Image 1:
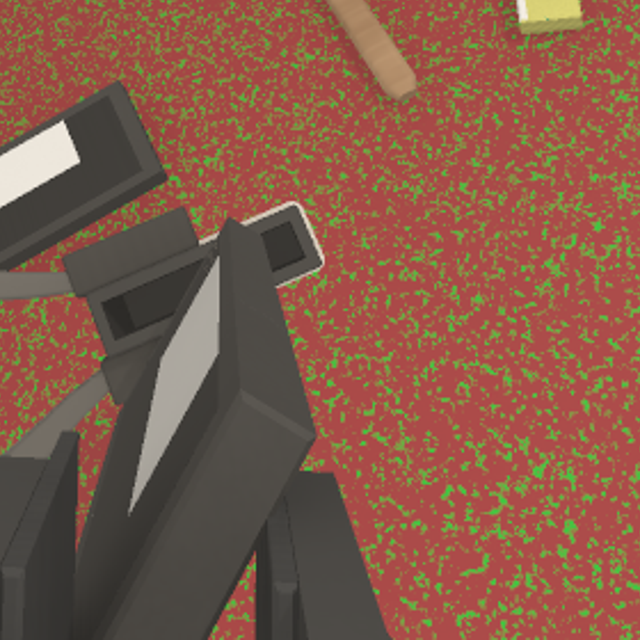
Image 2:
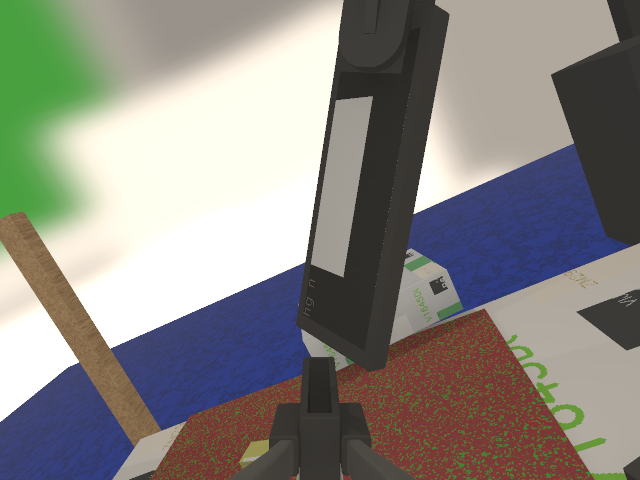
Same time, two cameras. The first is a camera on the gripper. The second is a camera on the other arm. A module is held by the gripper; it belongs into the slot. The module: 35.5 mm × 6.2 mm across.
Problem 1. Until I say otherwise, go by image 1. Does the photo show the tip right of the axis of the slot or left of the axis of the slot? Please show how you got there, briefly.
Tip at x=190, y=323, slot at x=202, y=280
Gap along the axis ≈ 13.3 mm
Pushed straight in, it lands at x=197, y=317
Its miss has a component of 6.1 px left
Scale that way ≈ 5.76 px/mm
Offset = 6.1 / 5.76 = 1.1 mm
Answer: Left

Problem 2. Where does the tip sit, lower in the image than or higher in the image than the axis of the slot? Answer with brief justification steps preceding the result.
Tip at x=190, y=323, slot at x=202, y=280
Gap along the axis ≈ 13.3 mm
Pushed straight in, it lands at x=197, y=317
Its miss has a component of 36.7 px down in the image
Scale that way ≈ 6.08 px/mm
Offset = 36.7 / 6.08 = 6.0 mm
Answer: Lower

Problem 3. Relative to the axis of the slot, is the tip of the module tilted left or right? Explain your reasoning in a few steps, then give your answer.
Tip at x=190, y=323
50 mm back along its center line: x=177, y=429
If it were straight, that would be at x=152, y=359
The difference has a component of 24.7 px right
At about 8.87 px/mm, that's 24.7 / 8.87 = 2.8 mm
Its back end leans asin(2.8 / 50) = 3° that way, so its tip points left
Answer: Left

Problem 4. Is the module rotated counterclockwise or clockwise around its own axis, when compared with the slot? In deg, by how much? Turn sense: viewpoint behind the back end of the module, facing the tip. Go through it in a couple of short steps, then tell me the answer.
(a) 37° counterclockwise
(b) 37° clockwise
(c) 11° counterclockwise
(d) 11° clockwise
Across its tip, its midline runs from x=176, y=315 to x=204, y=332
Matched to the slot, that would run from x=184, y=308 to x=196, y=339
So it's rolled about 37° counterclockwise
Answer: a

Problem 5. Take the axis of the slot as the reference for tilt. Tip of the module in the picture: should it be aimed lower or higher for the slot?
lower

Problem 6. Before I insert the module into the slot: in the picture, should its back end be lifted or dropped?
Lifted

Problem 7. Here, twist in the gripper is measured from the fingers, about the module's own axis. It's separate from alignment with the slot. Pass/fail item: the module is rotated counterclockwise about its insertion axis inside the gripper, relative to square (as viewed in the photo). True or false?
False
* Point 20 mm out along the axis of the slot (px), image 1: x=193, y=285
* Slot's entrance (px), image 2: x=319, y=382
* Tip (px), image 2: x=336, y=345
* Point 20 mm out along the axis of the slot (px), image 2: x=319, y=321
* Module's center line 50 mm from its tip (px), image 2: x=363, y=182
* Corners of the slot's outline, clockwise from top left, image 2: x=309, y=358, x=328, y=358, x=332, y=412, x=307, y=413
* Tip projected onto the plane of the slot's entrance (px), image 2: x=336, y=387
